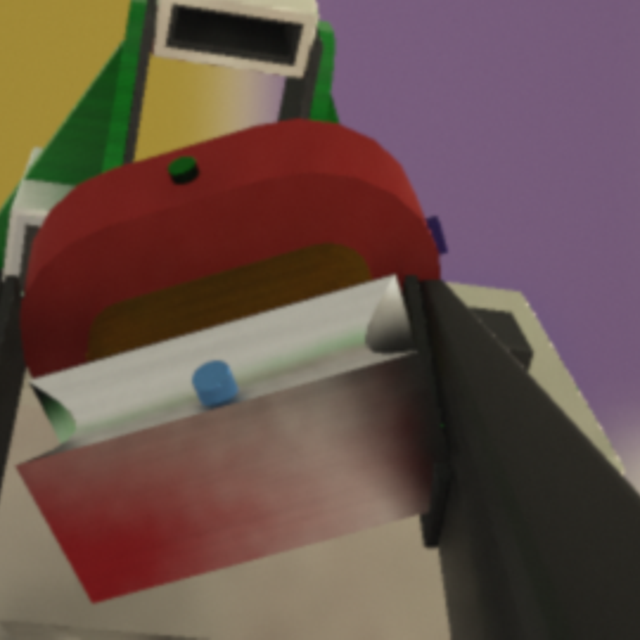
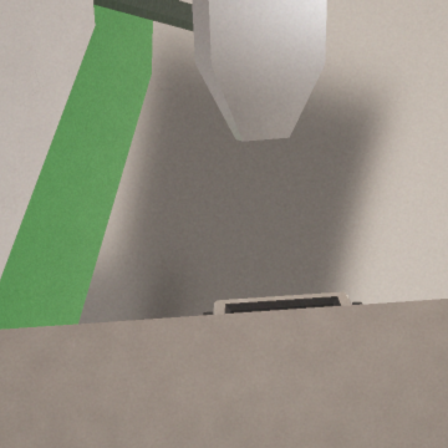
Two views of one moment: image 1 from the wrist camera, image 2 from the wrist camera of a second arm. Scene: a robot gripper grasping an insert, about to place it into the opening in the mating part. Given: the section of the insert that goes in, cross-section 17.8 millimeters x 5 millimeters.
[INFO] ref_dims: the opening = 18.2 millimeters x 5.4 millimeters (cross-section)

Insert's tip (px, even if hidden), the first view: [216, 151]
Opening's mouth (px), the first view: [234, 35]
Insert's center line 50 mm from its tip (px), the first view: [242, 443]
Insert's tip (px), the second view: [262, 138]
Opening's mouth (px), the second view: [283, 308]
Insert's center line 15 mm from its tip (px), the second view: [261, 24]
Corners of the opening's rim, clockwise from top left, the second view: [230, 305], [332, 298], [338, 312], [230, 319]
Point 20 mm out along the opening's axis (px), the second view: [278, 195]
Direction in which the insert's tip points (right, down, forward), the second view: [-0.01, 0.92, 0.40]
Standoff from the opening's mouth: 29.4 mm
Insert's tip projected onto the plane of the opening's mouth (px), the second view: [271, 318]
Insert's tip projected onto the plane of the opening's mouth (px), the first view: [216, 52]

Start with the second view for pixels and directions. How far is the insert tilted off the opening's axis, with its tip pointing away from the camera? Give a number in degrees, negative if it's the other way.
-1

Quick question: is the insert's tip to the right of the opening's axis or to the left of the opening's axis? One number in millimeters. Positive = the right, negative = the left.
-2.0

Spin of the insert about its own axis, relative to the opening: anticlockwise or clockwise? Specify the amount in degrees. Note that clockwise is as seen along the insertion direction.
Anticlockwise, 27°

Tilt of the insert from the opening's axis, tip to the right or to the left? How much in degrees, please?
Left, 2°

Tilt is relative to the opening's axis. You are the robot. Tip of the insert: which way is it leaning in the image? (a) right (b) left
b

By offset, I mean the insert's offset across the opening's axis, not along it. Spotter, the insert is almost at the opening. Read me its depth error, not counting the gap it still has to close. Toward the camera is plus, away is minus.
+3.4 mm

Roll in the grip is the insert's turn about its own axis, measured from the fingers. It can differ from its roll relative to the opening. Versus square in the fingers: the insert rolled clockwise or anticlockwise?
Anticlockwise

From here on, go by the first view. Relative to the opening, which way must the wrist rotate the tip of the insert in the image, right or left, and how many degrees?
Right, 3 degrees

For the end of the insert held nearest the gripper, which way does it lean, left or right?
right
